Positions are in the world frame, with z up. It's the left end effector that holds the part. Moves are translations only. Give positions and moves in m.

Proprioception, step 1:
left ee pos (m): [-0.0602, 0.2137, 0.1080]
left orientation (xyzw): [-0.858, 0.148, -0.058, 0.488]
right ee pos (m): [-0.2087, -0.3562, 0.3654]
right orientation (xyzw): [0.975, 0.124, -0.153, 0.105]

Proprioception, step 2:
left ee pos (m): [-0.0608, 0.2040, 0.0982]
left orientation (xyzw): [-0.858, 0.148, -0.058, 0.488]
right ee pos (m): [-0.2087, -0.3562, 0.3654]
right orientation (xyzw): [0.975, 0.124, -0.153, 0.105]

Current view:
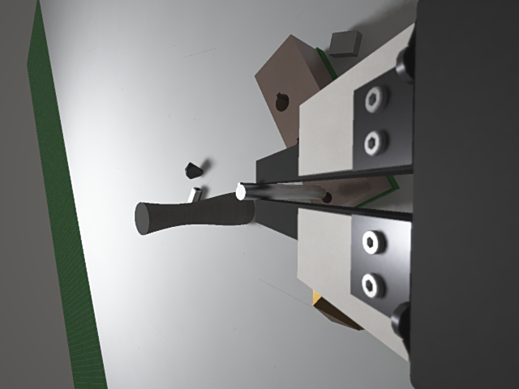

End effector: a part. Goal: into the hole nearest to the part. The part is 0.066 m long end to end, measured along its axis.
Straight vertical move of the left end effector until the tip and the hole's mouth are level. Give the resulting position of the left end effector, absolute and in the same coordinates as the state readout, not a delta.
[-0.0608, 0.2040, 0.0914]
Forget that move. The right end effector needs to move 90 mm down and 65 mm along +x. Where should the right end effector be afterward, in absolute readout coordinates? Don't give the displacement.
[-0.1437, -0.3562, 0.2754]
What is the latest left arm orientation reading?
[-0.858, 0.148, -0.058, 0.488]
